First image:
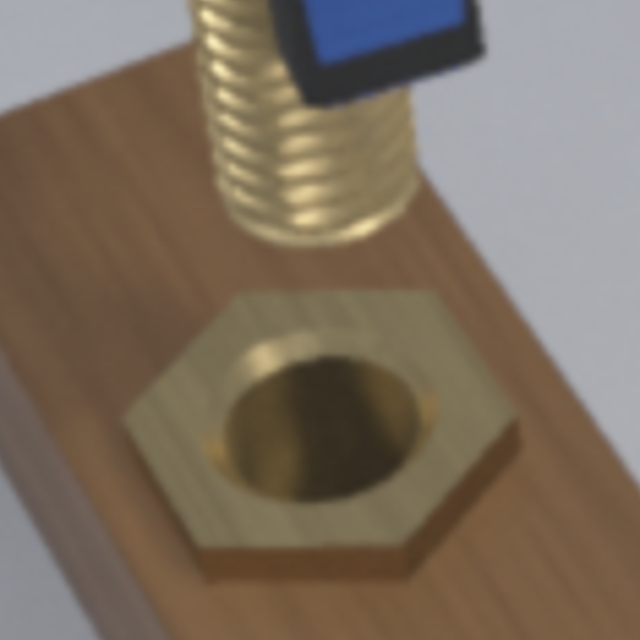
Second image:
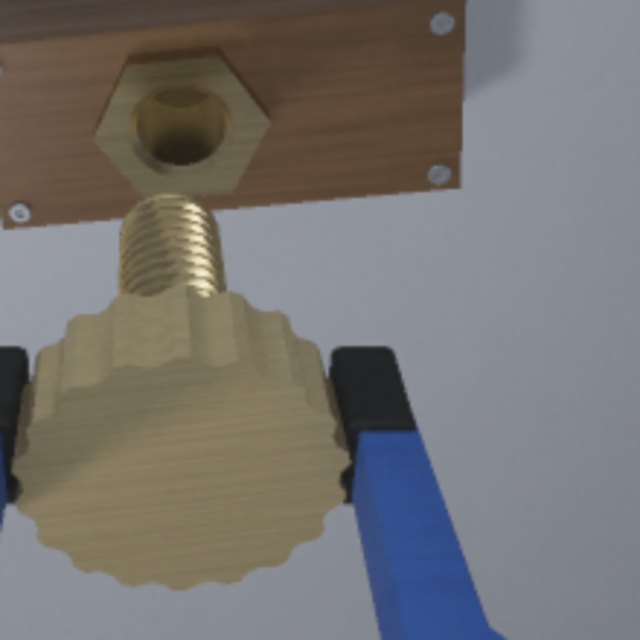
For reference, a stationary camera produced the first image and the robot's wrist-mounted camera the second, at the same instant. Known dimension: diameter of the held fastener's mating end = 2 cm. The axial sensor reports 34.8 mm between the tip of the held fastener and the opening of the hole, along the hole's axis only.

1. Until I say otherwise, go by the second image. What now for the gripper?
Swing the held fastener's tail end 2° toward the viewer, pivoting on its leading end. Move the held fastener 2.6 mm to the right and 4.0 mm toward the viewer. Then slide it straight in.
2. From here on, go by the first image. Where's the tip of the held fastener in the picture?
(320, 182)
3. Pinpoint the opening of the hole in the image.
(319, 415)
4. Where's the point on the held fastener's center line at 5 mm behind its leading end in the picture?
(315, 144)
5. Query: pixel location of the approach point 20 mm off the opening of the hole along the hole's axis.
(293, 281)
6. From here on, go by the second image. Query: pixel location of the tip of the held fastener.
(169, 232)
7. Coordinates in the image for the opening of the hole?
(181, 131)
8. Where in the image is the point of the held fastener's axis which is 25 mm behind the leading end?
(173, 318)
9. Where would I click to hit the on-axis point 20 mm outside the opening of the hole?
(182, 176)
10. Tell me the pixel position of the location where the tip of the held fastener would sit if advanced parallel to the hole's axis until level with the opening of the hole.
(169, 146)
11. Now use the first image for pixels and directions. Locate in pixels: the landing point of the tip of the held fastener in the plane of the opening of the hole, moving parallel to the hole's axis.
(364, 420)
